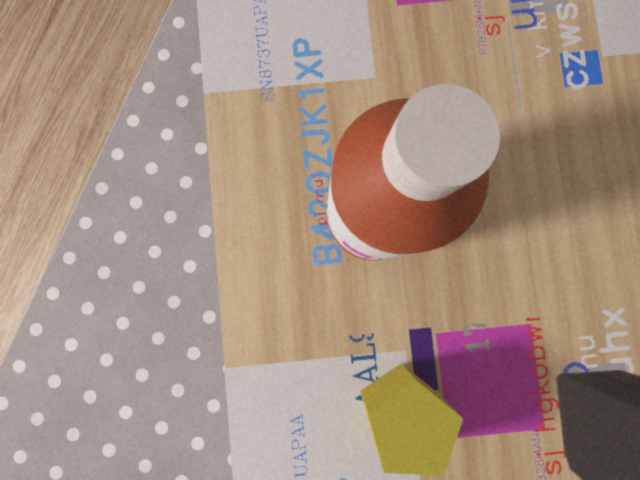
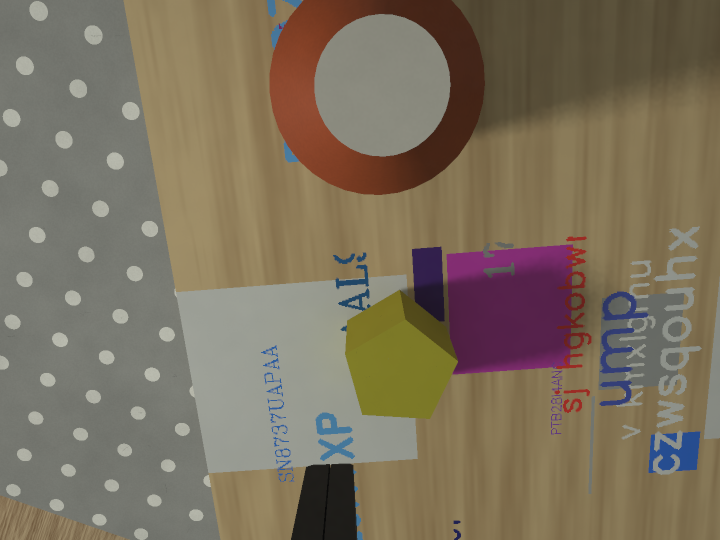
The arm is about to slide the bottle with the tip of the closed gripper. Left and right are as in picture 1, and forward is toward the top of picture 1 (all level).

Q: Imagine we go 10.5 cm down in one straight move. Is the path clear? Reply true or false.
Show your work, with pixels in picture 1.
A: Path of the gripper's tip: (583, 412) to (392, 310)
Height above the table: 20.5 cm to 9.9 cm
Nothing is in the way.
Answer: true
